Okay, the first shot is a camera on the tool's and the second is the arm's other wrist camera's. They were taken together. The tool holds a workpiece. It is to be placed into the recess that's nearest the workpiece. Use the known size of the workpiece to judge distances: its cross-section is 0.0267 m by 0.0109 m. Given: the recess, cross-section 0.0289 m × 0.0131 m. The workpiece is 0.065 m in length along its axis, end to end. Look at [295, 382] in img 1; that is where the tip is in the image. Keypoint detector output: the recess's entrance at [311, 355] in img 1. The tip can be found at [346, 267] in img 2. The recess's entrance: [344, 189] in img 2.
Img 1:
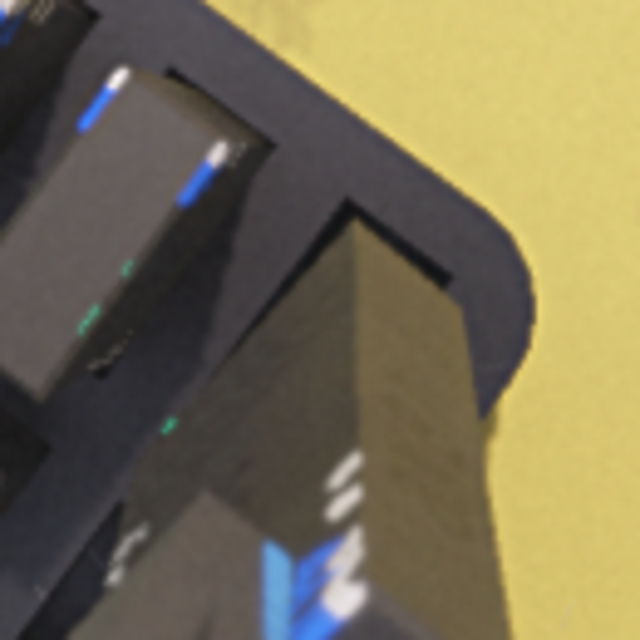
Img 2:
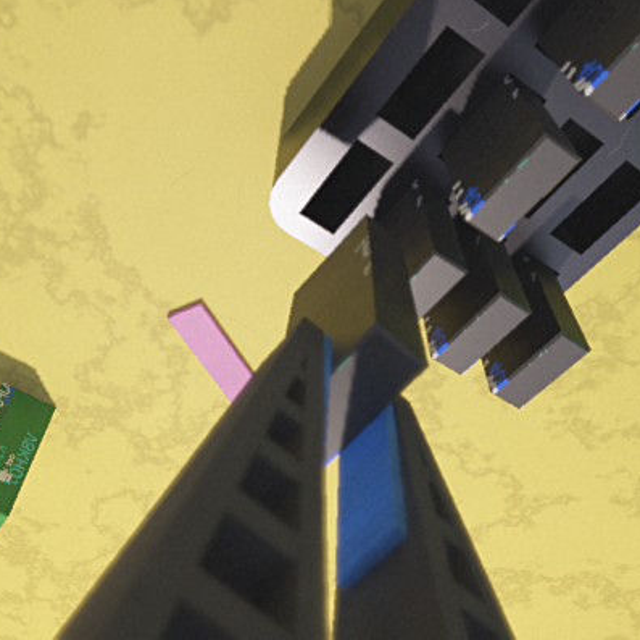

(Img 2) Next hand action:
Tilt the workpiece's tail end 15° farther from the camera, pivoting on its tip. Roll it 5° counterclockwise, as seen from its tail end. Move the workpiece 1.0 mm closer to the camera. Then guide it straight in.
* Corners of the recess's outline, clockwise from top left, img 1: [346, 195], [455, 276], [276, 513], [169, 432]
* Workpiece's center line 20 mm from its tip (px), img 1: [289, 479]
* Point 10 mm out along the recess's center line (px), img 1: [305, 363]
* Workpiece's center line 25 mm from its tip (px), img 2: [345, 306]
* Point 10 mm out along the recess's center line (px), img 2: [345, 206]
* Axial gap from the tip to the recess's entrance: 38.5 mm
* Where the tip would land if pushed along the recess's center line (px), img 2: [342, 192]
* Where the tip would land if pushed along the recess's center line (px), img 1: [317, 344]
